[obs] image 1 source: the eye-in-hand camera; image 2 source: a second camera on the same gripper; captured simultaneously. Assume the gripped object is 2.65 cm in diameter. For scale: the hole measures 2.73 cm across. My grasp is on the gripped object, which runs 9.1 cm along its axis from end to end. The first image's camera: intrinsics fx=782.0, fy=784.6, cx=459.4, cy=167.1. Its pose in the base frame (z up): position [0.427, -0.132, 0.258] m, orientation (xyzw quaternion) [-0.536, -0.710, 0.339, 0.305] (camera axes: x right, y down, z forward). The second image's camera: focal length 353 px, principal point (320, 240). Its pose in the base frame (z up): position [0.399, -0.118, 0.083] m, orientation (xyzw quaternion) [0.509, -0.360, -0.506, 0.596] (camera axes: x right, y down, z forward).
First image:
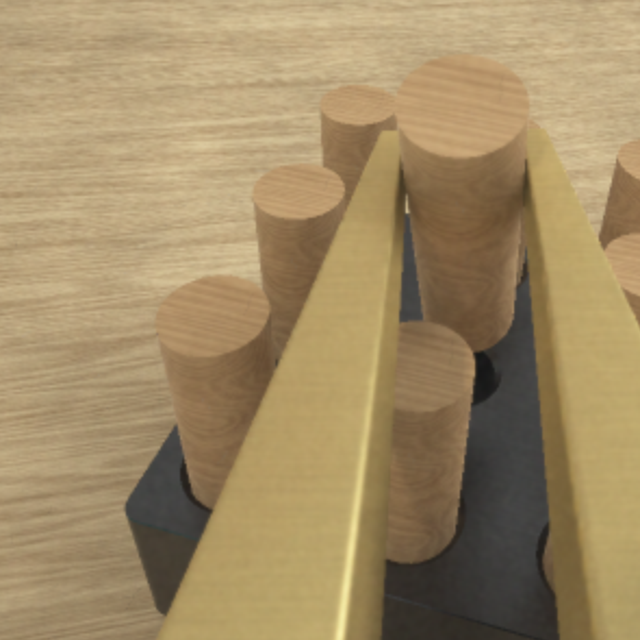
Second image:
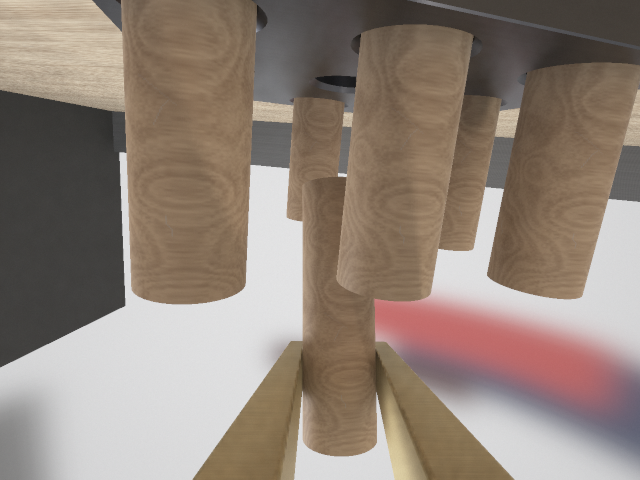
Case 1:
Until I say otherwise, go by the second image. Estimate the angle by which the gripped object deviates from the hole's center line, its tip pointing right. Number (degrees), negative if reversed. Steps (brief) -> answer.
Tip at (337, 186)
50 mm back along its center line: (338, 319)
If it were straight, that would be at (325, 307)
The difference has a component of 13.3 px right
At about 2.57 px/mm, that's 13.3 / 2.57 = 5.2 mm
Its rear end leans asin(5.2 / 50) = 6° that way, so its tip points left
So: -6
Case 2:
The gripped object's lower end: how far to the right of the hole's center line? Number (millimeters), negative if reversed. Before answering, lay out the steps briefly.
Tip at (337, 186), hole at (349, 85)
Gap along the axis ≈ 37.7 mm
Pushed straight in, it lands at (347, 79)
Its miss has a component of 2.6 px left
Scale that way ≈ 2.7 px/mm
Offset = 2.6 / 2.7 = 1.0 mm
So: -1.0
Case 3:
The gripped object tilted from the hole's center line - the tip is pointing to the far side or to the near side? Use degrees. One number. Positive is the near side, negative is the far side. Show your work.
If it were straight, the gripped object would be seen about 94° from end-on
It's seen about 76° from end-on
Its rear end leans 94 - 76 = 18° to the near side, so its tip points to the far side
So: -18
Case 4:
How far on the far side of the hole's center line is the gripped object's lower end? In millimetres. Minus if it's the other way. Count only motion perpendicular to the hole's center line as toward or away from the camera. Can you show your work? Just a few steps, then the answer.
The second image: tip at (337, 186), hole at (349, 85)
The first image: tip at (468, 309), hole at (454, 368)
Let g be the gap along the axis, d the offset away from the second image's camera, and s the offset to the right in the second image
s ≈ -0.9 mm
In the second image it looks 35.2 mm out along the axis: 0.98 g + 0.19 d = 35.2
In the first image it looks 17.0 mm out along the axis: 0.64 g + 0.76 d - 0.09 s = 17.0
Solving: g = 37.8 mm, d = -9.5 mm
So: -9.5
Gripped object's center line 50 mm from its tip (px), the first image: (465, 216)
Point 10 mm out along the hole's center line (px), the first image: (456, 348)
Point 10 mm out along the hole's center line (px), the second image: (346, 113)
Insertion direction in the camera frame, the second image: [0.09, -0.97, -0.22]
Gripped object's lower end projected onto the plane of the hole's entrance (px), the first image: (459, 392)
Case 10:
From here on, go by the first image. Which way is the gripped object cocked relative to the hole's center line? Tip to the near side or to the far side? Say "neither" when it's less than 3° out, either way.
Far side
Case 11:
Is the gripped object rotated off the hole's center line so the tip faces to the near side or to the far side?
Far side
